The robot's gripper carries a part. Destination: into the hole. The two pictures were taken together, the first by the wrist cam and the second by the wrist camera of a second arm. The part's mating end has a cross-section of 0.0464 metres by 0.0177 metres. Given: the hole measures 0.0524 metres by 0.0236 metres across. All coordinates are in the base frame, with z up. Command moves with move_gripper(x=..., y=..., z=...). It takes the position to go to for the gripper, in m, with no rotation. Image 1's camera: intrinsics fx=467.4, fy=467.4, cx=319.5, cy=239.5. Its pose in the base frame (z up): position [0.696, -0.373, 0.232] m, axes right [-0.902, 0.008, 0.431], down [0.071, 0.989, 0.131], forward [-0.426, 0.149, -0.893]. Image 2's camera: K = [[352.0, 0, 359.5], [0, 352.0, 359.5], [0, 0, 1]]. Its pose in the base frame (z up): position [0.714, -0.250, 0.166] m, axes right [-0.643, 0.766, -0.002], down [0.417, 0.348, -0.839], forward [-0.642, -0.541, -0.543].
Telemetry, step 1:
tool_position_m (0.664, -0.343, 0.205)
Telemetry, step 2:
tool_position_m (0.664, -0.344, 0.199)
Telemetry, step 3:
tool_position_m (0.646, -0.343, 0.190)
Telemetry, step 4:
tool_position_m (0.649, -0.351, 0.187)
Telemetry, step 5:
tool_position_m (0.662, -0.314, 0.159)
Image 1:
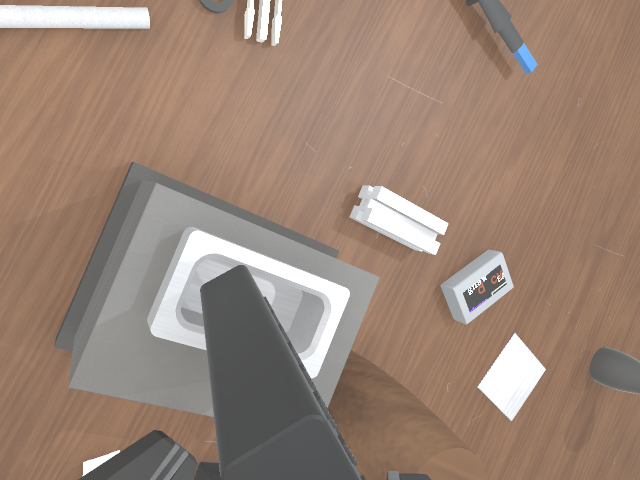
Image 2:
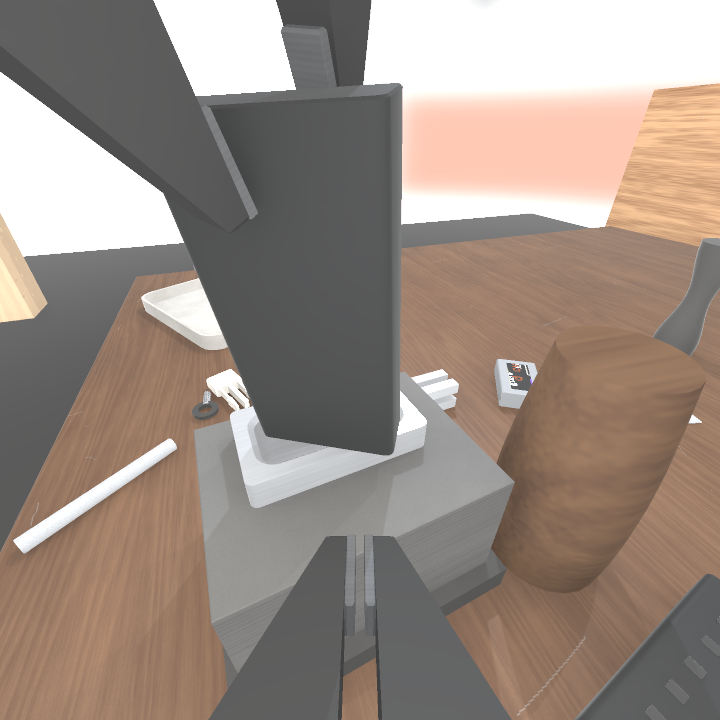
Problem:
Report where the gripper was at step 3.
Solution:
(0.646, -0.343, 0.190)
